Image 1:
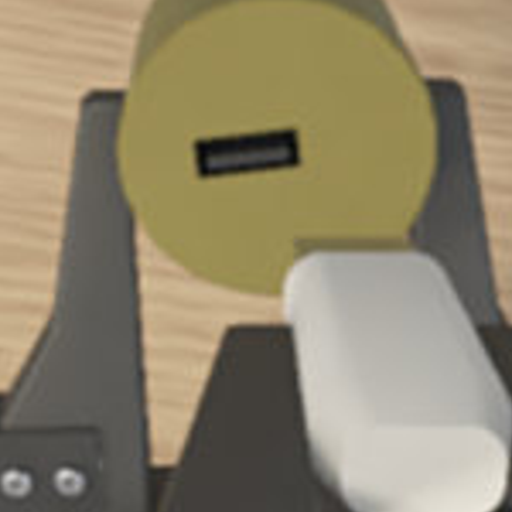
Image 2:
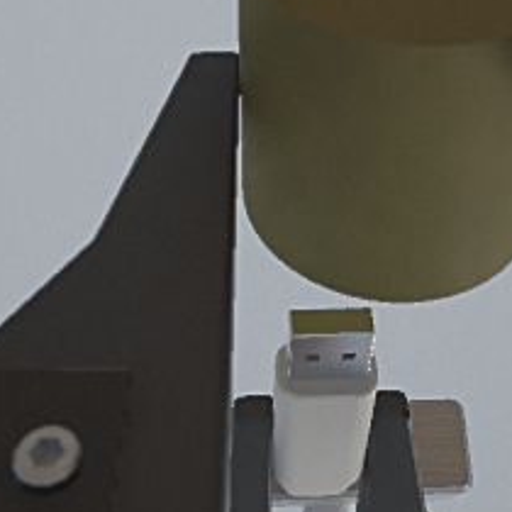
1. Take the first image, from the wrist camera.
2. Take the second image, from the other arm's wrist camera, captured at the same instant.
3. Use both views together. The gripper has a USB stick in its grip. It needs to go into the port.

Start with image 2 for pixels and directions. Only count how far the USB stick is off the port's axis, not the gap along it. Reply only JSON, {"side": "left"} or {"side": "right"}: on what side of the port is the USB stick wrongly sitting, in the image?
{"side": "left"}
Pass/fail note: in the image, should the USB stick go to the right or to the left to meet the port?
To the right
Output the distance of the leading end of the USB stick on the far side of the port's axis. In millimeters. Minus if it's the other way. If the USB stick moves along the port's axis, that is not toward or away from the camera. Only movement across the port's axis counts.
-5.0
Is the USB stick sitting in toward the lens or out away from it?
in
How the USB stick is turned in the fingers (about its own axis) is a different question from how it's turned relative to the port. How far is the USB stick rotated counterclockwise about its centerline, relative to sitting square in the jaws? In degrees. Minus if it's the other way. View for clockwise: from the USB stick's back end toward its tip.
0
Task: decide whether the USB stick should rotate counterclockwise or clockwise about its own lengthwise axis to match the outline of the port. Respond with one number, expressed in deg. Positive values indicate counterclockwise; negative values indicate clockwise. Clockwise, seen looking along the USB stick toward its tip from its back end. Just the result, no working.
+8
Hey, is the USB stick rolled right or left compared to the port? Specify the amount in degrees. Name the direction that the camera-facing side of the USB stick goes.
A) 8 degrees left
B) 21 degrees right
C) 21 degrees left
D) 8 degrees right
D
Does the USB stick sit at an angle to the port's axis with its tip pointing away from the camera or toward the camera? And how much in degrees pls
Toward, 4 degrees
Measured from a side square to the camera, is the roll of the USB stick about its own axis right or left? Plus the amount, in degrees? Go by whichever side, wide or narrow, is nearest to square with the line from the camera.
Right, 11 degrees
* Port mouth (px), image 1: (247, 153)
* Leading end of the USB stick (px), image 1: (350, 257)
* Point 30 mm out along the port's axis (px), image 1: (253, 255)
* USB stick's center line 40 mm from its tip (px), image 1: (410, 432)
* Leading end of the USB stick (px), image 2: (331, 321)
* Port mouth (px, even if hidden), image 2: (413, 186)
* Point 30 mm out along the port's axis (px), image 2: (396, 329)
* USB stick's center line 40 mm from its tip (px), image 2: (316, 455)
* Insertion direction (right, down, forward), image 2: [0.00, -0.82, -0.58]
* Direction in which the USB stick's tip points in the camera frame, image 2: [0.02, -0.77, -0.64]
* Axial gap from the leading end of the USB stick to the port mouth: 23.5 mm
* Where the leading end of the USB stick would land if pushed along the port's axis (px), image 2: (337, 205)
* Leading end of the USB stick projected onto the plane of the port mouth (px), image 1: (332, 177)
